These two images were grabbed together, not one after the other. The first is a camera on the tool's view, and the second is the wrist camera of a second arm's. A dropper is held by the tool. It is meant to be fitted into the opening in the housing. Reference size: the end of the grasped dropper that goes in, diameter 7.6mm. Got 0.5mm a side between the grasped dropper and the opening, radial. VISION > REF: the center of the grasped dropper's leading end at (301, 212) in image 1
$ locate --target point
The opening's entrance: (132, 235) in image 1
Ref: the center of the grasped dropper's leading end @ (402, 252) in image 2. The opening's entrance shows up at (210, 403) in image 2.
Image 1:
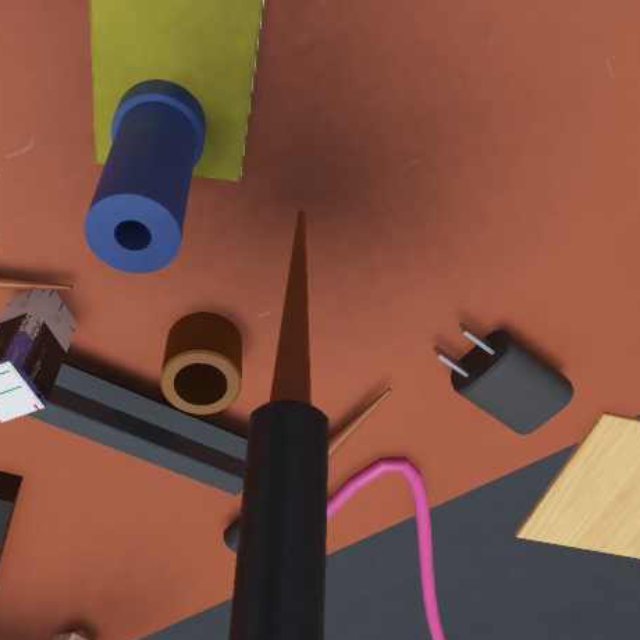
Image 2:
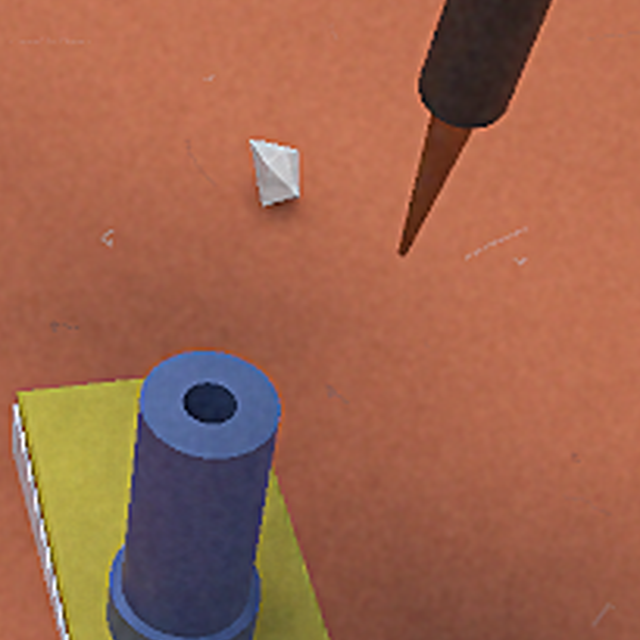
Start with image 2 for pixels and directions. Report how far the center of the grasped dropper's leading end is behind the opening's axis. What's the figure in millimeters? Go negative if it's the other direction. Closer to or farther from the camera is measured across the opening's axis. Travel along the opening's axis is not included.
31.1
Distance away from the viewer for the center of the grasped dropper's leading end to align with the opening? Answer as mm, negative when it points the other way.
-31.1
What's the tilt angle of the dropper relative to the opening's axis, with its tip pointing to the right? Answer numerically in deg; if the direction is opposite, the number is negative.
-4
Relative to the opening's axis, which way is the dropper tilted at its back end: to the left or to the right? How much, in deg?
Right, 4°
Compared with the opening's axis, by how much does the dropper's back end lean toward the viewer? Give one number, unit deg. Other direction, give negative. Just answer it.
14
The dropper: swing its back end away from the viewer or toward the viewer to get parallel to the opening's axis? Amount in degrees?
Away, 14°
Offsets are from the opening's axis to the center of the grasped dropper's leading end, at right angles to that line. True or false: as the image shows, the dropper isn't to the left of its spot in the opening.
True
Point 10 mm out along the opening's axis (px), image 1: (126, 261)
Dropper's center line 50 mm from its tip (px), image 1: (288, 435)
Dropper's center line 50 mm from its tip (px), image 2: (468, 80)
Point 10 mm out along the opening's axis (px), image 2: (215, 360)
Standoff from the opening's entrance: 10.4 mm
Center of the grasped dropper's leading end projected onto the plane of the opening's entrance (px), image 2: (393, 296)
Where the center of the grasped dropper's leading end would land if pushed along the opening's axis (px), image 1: (299, 186)
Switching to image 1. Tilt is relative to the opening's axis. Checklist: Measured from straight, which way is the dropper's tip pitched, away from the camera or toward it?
The tip is pitched 15° toward the camera.
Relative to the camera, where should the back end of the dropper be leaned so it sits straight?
Toward the camera
